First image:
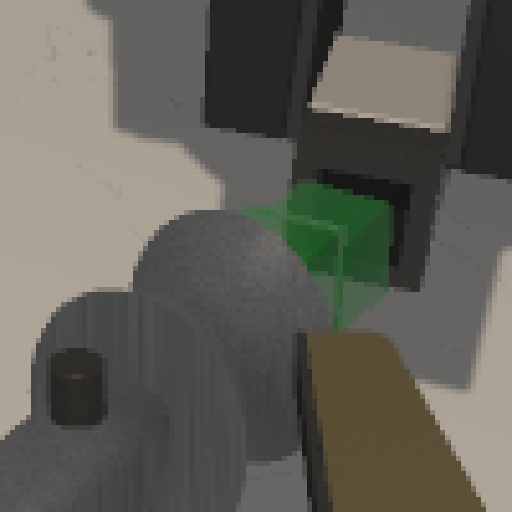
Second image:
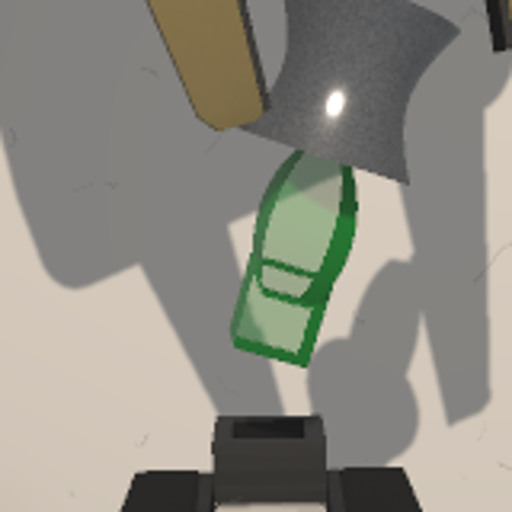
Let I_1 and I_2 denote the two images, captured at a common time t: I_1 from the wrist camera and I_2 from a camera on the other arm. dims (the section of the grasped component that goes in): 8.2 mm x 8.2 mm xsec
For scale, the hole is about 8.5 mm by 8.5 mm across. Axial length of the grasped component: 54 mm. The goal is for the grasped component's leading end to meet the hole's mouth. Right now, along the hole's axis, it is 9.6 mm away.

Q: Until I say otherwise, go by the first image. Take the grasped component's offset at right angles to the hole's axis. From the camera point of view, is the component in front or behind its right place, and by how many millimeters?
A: In front, 4 mm
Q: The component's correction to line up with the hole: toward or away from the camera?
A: Away
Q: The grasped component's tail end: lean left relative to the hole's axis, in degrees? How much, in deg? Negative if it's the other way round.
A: 17
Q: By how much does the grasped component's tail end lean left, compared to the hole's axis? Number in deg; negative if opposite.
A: 17
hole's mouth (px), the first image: (358, 218)
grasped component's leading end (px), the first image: (347, 233)
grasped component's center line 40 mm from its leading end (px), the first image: (97, 459)
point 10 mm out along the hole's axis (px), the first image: (340, 274)
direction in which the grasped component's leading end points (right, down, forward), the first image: [0.50, -0.41, 0.76]
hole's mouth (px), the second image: (269, 428)
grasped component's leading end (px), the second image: (266, 350)
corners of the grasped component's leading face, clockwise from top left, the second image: (230, 333), (296, 353), (305, 368), (234, 348)
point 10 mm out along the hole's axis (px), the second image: (267, 340)
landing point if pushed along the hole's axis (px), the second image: (268, 437)
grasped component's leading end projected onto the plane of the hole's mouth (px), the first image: (364, 181)
